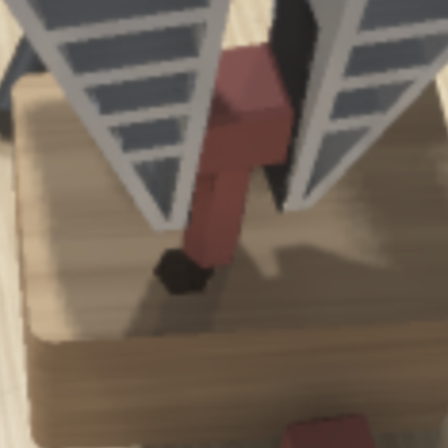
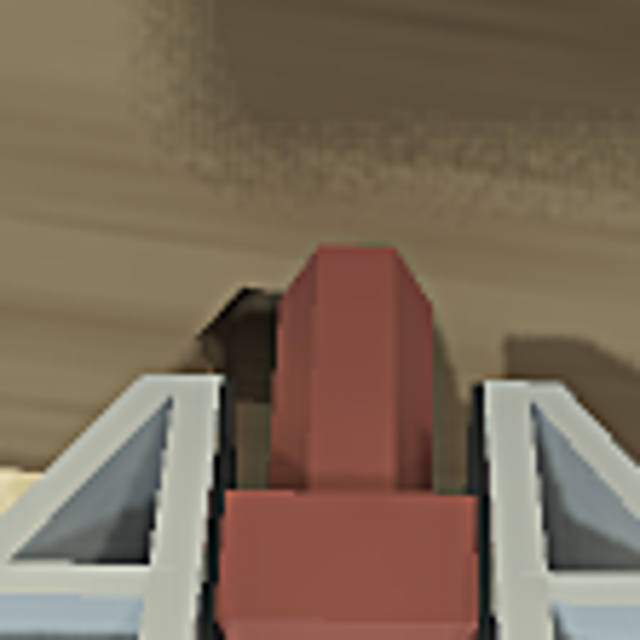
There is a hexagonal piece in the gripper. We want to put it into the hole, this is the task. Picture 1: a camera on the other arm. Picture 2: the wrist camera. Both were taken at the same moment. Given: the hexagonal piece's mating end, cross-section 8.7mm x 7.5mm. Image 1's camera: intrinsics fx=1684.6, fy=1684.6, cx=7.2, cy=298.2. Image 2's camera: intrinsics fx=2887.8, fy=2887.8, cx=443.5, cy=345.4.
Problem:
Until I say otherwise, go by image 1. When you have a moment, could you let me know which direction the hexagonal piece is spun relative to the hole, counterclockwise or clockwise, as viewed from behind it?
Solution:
Counterclockwise
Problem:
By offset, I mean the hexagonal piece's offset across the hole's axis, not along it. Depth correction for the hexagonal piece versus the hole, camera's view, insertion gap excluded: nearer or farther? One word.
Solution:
nearer
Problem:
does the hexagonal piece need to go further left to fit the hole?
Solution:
yes
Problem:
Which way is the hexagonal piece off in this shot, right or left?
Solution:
It's off to the right.
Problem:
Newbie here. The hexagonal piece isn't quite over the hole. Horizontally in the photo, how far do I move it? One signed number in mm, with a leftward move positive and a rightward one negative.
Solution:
+3.2 mm
